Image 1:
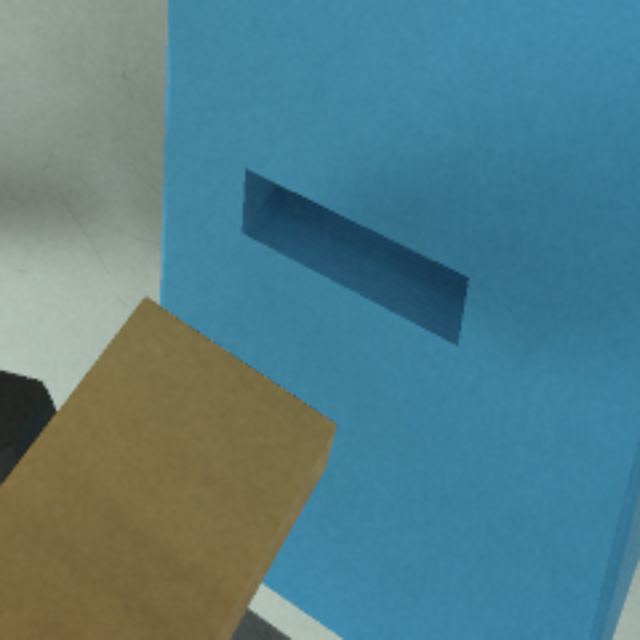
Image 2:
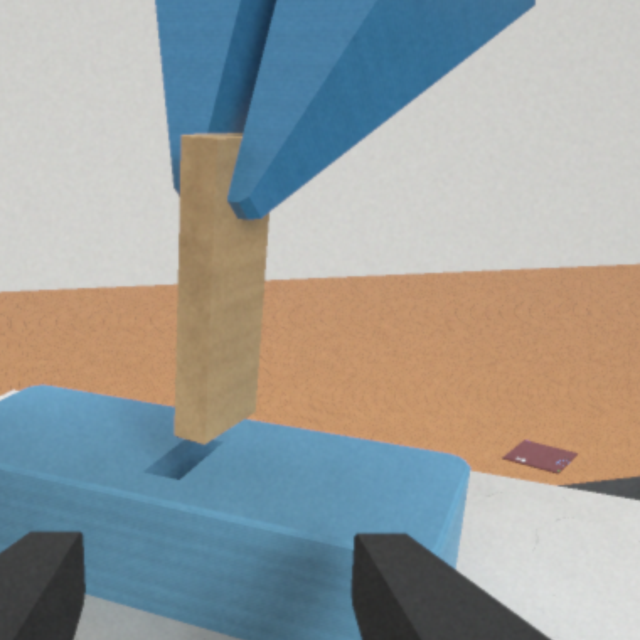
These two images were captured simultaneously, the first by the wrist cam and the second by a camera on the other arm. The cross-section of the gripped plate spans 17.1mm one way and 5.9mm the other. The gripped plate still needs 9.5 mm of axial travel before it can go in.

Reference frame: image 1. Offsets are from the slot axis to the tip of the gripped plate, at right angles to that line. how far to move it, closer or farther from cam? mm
closer, 9.6 mm
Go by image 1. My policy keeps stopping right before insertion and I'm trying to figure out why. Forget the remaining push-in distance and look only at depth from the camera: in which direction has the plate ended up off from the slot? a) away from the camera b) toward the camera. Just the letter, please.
a
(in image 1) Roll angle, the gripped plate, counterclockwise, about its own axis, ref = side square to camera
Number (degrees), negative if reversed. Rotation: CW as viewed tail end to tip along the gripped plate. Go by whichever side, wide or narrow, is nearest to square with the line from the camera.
12
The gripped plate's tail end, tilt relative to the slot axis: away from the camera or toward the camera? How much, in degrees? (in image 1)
away, 2°
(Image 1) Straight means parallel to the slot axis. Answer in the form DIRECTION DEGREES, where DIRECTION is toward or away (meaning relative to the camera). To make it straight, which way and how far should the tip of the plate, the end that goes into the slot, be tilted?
away 2
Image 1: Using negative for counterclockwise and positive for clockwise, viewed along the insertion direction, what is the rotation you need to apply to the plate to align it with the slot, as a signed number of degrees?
-6°
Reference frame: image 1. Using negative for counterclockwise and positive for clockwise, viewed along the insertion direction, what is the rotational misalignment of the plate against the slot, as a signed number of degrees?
+6°
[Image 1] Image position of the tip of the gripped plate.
(233, 378)
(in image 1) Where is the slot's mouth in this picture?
(347, 253)
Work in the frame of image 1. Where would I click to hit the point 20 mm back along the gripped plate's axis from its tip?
(98, 584)
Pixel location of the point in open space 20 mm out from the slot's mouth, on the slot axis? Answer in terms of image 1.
(229, 434)
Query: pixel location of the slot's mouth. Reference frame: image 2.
(184, 456)
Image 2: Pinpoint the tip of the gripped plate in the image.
(216, 424)
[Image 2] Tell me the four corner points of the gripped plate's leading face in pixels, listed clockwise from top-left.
(174, 436), (227, 405), (255, 413), (204, 445)
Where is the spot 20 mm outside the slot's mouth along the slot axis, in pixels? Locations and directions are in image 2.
(183, 351)
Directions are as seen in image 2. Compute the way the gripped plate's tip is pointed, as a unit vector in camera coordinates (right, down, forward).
[-0.04, 0.91, 0.41]
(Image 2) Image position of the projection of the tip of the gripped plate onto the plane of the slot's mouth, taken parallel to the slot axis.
(216, 475)
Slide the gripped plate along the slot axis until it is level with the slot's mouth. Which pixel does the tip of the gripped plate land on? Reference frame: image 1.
(286, 299)
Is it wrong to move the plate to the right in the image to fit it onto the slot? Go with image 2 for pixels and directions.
Yes
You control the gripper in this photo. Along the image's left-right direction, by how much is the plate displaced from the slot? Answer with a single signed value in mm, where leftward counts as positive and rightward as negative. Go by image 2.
-5.6 mm
